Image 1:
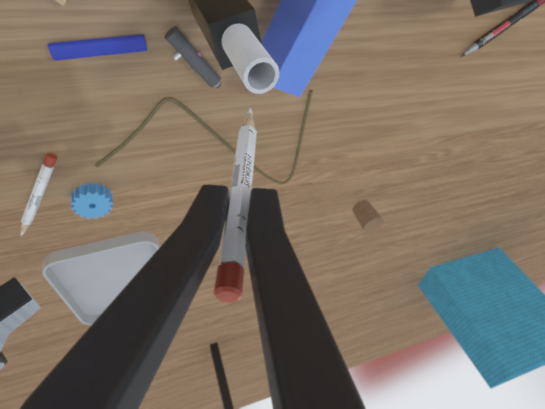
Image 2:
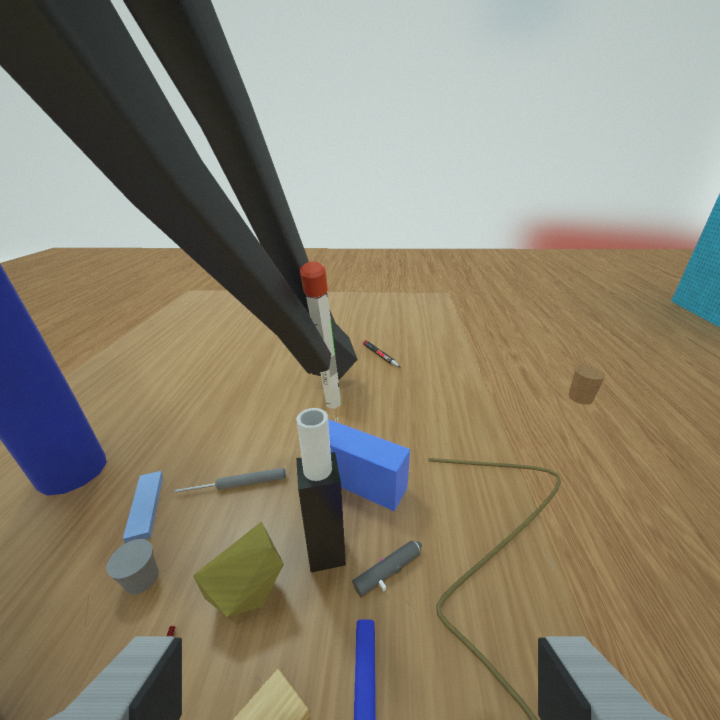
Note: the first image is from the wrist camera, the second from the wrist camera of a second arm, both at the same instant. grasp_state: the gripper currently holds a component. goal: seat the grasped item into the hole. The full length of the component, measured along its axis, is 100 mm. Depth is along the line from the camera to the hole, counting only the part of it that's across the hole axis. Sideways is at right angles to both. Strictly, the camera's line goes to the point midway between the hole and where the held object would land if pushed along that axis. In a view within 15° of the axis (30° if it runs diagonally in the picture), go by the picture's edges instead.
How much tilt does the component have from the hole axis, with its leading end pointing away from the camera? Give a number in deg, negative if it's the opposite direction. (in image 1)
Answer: 10
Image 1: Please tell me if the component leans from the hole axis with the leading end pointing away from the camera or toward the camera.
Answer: away
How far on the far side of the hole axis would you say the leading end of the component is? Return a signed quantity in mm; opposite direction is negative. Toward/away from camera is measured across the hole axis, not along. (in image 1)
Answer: 9.5
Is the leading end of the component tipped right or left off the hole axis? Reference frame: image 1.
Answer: right
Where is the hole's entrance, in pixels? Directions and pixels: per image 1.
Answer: [261, 76]
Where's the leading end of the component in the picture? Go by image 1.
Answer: [250, 109]
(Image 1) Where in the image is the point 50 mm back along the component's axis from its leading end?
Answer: [241, 179]
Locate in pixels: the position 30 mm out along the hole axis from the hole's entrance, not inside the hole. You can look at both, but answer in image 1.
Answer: [284, 111]
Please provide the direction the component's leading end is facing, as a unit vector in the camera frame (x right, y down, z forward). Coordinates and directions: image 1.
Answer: [0.02, -0.73, 0.69]
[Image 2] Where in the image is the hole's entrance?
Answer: [312, 417]
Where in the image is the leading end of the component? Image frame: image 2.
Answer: [336, 421]
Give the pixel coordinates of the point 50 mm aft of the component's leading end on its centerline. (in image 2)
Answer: [327, 363]
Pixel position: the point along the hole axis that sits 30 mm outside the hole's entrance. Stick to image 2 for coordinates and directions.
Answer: [307, 371]
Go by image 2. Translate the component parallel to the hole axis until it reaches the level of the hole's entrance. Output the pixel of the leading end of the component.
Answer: [336, 425]
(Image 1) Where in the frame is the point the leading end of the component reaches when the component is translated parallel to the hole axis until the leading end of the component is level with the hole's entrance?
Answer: [248, 106]
